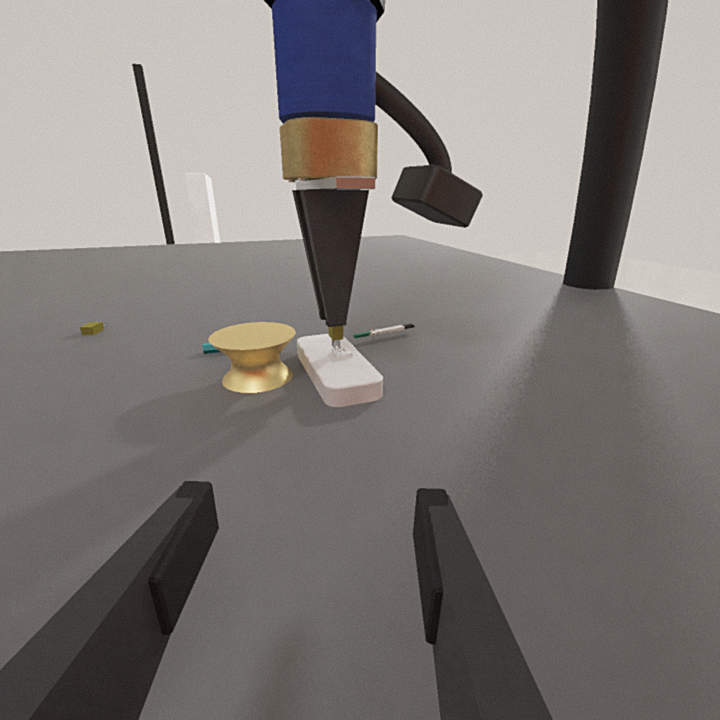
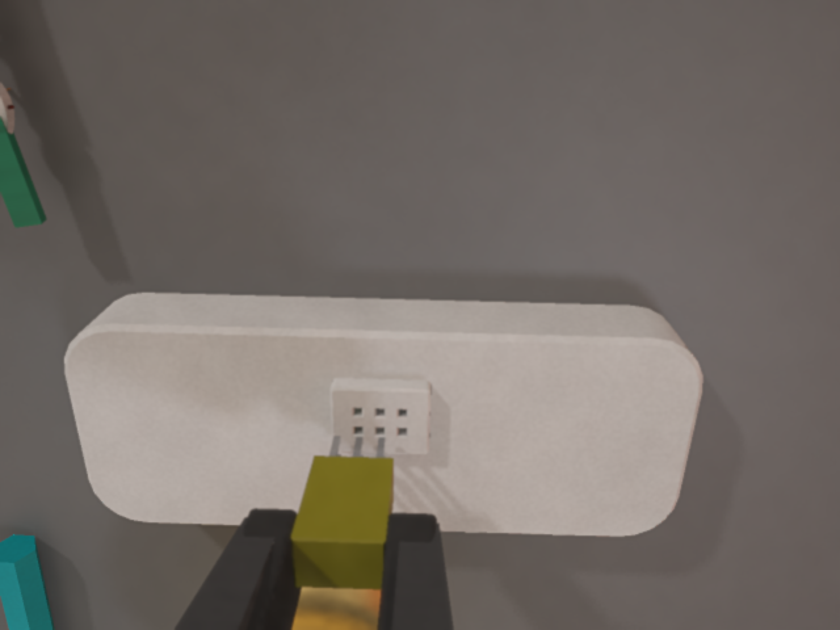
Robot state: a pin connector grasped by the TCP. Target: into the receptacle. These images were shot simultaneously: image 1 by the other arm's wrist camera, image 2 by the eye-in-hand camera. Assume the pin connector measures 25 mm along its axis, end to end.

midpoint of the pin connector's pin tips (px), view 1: (336, 347)
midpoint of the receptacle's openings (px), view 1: (342, 350)
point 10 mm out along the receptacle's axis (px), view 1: (341, 337)
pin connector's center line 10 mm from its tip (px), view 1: (335, 334)
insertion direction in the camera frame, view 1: [0.01, 0.92, 0.40]
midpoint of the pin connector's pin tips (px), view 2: (359, 448)
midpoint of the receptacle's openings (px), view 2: (380, 422)
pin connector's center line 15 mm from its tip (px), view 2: (348, 512)
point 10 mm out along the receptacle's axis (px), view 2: (375, 461)
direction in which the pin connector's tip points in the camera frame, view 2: [0.02, -0.40, 0.92]
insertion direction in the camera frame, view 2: [0.02, -0.41, 0.91]
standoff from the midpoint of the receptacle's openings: 2.1 mm
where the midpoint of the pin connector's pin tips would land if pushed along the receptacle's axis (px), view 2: (361, 440)
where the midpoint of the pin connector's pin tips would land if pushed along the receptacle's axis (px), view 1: (336, 350)

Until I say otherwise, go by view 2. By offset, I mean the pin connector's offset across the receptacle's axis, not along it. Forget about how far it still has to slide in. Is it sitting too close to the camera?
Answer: No

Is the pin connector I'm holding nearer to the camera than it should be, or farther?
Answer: It's farther than it should be.

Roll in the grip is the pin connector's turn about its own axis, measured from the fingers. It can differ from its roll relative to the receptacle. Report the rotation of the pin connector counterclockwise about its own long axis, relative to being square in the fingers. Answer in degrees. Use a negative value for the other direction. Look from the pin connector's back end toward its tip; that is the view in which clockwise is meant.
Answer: 0

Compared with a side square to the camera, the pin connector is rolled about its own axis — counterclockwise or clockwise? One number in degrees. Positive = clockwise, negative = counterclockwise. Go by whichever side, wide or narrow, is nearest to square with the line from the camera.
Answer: -9

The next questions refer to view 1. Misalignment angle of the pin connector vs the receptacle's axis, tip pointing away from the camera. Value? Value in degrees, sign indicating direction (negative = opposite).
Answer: 0

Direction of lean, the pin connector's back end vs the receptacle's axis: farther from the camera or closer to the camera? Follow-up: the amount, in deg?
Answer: 0 degrees
